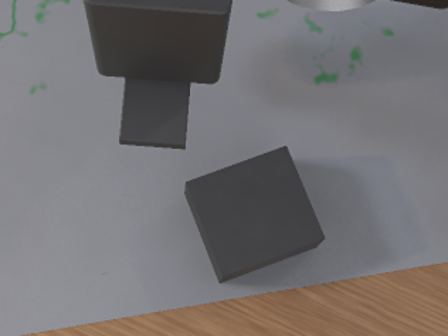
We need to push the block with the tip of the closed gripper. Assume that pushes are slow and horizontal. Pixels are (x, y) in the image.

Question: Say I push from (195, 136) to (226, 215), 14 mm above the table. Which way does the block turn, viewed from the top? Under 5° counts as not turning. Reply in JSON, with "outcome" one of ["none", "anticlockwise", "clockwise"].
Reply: {"outcome": "anticlockwise"}
